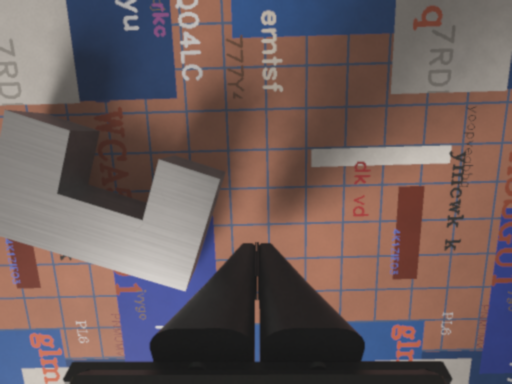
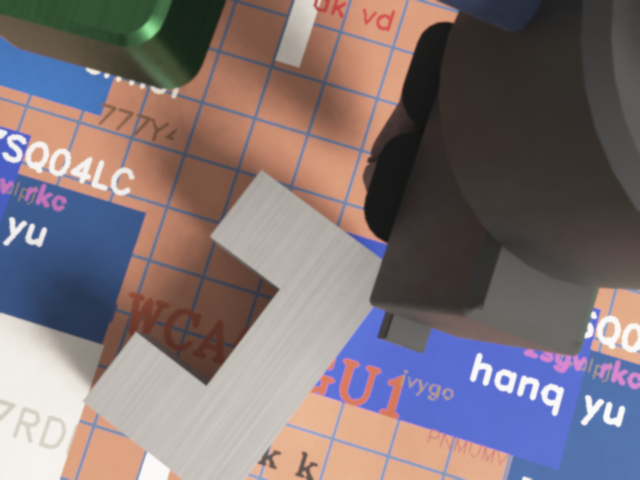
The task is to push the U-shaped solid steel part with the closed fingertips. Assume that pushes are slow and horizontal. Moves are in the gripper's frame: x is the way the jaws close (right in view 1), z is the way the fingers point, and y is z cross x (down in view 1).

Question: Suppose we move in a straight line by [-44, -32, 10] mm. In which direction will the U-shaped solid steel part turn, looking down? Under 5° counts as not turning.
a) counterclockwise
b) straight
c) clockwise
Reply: a

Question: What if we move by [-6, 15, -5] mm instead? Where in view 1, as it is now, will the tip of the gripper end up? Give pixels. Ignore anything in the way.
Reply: [243, 285]
